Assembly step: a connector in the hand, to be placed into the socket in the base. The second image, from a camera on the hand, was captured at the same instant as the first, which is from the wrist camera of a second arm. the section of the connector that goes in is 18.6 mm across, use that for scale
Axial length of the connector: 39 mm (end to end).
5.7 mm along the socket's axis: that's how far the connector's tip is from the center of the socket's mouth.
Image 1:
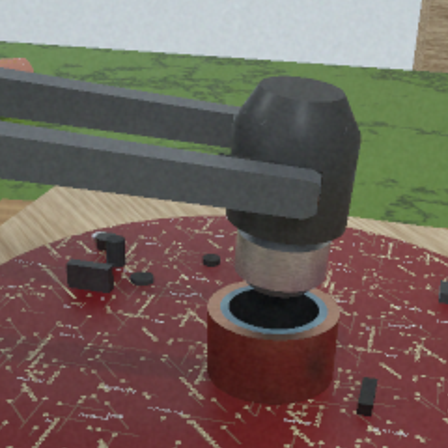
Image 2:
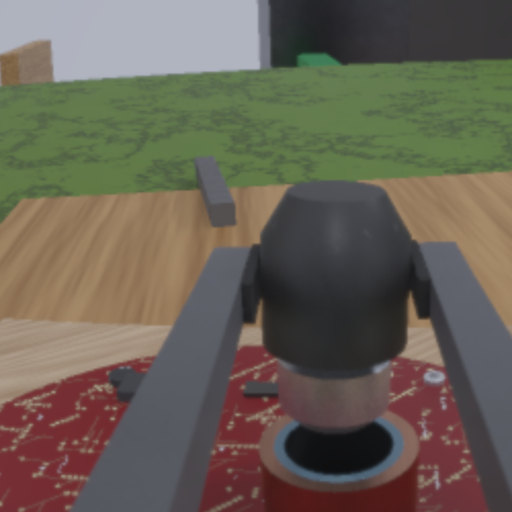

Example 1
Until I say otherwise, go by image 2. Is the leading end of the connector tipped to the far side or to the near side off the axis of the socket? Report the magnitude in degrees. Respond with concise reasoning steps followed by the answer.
If it were straight, the connector would be seen about 58° from end-on
It's seen about 61° from end-on
Its upper end leans 61 - 58 = 3° to the far side, so its leading end points to the near side
=> 3° to the near side
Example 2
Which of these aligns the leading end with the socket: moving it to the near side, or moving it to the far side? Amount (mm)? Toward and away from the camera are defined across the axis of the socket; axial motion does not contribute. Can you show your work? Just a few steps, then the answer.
Image 2: leading end at [333, 414], socket at [338, 443]
Image 1: leading end at [278, 281], socket at [274, 307]
Let g be the gap along the axis, d the offset away from image 2's camera, and s the offset to the right in image 2
s ≈ -0.7 mm
In image 2 it looks 5.0 mm out along the axis: 0.82 g + 0.57 d = 5.0
In image 1 it looks 0.6 mm across the axis (right is positive): 0.99 d - 0.11 s = 0.6
Solving: g = 5.7 mm, d = 0.5 mm
=> 0.5 mm to the near side
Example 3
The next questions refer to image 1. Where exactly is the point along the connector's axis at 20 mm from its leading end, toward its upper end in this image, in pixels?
[290, 188]
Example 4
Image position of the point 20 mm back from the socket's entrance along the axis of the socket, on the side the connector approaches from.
[279, 216]
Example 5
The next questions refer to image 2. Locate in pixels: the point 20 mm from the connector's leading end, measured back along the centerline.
[335, 305]
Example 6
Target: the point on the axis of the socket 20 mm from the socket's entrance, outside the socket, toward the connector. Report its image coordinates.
[335, 341]
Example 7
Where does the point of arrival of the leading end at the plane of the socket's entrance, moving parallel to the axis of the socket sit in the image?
[334, 441]
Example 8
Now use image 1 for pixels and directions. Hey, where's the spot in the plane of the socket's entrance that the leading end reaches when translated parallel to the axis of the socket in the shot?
[277, 306]
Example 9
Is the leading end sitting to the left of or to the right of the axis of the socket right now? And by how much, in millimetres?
0.6 mm right
